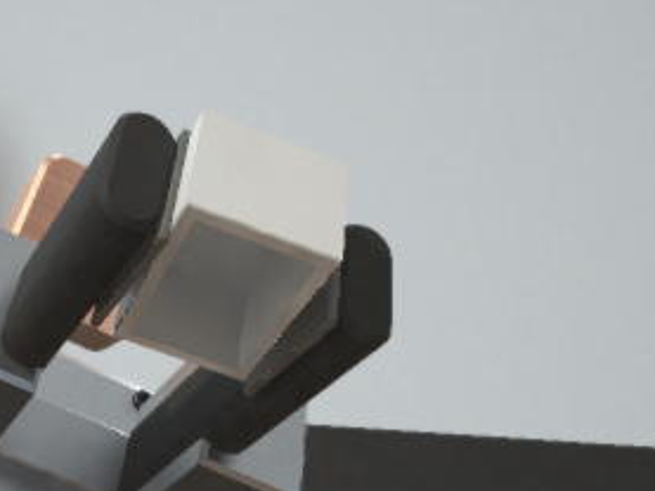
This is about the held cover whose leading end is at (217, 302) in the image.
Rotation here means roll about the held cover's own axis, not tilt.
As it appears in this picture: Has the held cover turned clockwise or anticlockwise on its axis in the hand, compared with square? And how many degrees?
Anticlockwise, 8 degrees
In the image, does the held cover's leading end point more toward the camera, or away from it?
Toward
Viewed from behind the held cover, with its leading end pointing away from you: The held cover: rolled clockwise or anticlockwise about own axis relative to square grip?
Clockwise
